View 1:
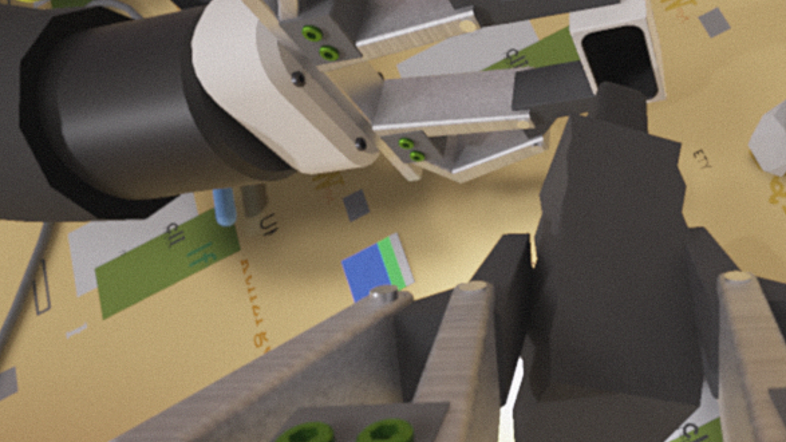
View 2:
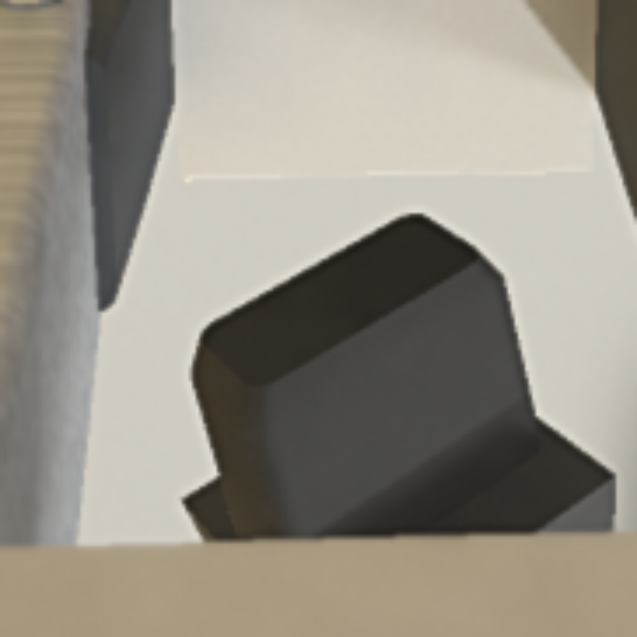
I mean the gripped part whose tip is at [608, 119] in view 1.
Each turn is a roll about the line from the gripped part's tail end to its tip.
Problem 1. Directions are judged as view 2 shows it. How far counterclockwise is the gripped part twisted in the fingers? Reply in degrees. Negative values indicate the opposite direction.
20

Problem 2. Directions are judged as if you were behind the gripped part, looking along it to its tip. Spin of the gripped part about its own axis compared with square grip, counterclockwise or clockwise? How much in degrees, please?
20° clockwise

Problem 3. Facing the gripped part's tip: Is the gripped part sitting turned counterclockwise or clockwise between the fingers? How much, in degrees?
20° counterclockwise
